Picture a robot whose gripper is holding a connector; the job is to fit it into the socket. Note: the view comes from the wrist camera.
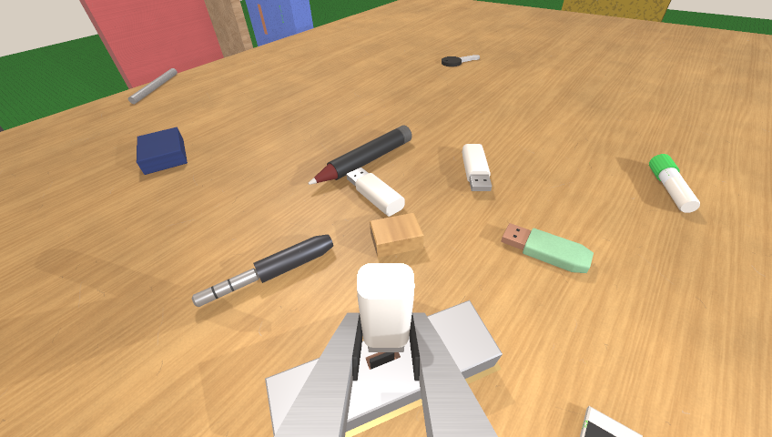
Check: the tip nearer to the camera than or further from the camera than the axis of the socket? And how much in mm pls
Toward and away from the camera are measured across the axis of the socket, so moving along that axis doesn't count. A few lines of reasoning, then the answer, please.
Tip at (386, 345), socket at (383, 357)
Gap along the axis ≈ 12.0 mm
Pushed straight in, it lands at (386, 358)
Its miss has a component of 0.9 px nearer to the camera
Scale that way ≈ 2.78 px/mm
Offset = 0.9 / 2.78 = 0.3 mm
=> nearer, 0.3 mm

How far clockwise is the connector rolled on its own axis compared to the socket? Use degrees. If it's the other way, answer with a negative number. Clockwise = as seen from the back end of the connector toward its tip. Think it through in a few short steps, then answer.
Across its tip, its midline runs from (368, 345) to (403, 345)
Matched to the socket, that would run from (369, 352) to (402, 339)
So it's rolled about 22° clockwise
=> 22

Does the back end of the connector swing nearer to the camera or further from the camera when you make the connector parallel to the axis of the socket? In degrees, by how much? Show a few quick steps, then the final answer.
Tip at (386, 345)
30 mm back along its center line: (385, 306)
If it were straight, that would be at (386, 304)
The difference has a component of 2.3 px nearer to the camera
At about 3.35 px/mm, that's 2.3 / 3.35 = 0.7 mm
Its back end leans asin(0.7 / 30) = 1° that way, so its tip points further from the camera
=> further, 1°
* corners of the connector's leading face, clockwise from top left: (368, 339), (403, 339), (403, 352), (368, 352)
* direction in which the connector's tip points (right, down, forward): [0.00, 0.64, 0.77]
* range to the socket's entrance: 13.6 cm
